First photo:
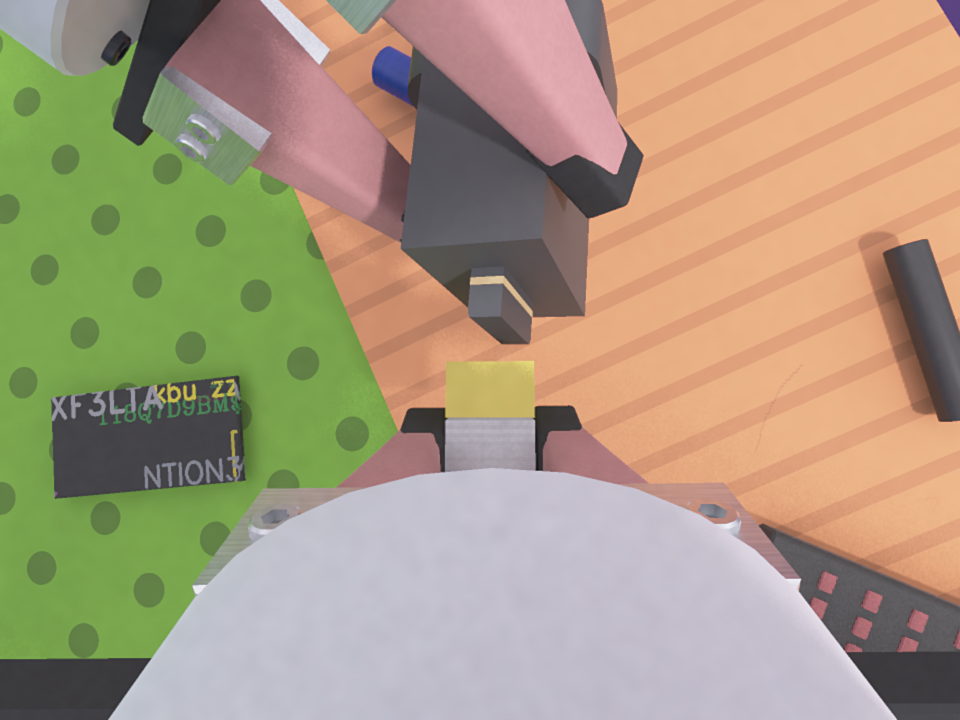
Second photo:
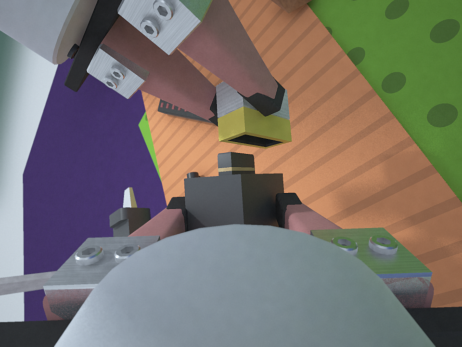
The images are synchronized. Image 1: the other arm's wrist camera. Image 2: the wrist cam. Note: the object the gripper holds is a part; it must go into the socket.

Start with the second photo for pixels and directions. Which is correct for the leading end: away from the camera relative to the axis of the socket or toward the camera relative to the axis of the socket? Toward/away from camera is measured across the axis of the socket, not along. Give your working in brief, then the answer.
The second photo: leading end at (236, 153), socket at (256, 141)
The first photo: leading end at (501, 331), socket at (492, 371)
Let g be the gap along the axis, d the offset away from the second photo's camera, and s the offset to the right in the second photo
s ≈ -8.4 mm
In the second photo it looks 4.2 mm out along the axis: 0.97 g + 0.25 d + 0.01 s = 4.2
In the first photo it looks 1.6 mm across the axis (right is positive): 0.72 d - 0.7 s = 1.6
Solving: g = 5.9 mm, d = -5.9 mm
So: Toward
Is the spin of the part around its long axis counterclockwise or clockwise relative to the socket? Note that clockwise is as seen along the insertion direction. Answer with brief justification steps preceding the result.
Across its leading end, its midline runs from (230, 154) to (242, 153)
Matched to the socket, that would run from (232, 154) to (241, 153)
So it's rolled about 17° clockwise
So: Clockwise
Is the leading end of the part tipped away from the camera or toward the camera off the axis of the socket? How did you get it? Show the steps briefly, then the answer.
If it were straight, the part would be seen about 78° from end-on
It's seen about 84° from end-on
Its back end leans 84 - 78 = 6° away from the camera, so its leading end points toward the camera
So: Toward
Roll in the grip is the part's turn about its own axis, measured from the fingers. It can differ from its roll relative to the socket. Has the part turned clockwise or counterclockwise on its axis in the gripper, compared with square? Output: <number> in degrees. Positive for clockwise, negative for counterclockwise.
-31
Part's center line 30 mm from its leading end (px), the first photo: (512, 180)
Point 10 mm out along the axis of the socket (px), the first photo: (492, 321)
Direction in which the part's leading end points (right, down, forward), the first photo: [-0.08, 0.97, -0.21]
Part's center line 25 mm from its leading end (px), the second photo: (240, 217)
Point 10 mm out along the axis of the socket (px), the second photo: (258, 165)
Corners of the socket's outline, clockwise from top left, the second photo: (230, 140), (245, 135), (280, 142), (266, 146)
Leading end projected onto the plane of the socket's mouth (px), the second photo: (235, 139)
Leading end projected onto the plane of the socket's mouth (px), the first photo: (501, 364)
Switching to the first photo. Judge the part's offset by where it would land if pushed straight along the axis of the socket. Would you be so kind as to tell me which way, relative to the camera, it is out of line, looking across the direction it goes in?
Toward the camera
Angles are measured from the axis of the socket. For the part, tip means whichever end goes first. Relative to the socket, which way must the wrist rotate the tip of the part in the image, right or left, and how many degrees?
Right, 5 degrees
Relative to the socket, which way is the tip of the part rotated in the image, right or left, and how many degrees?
Left, 5 degrees
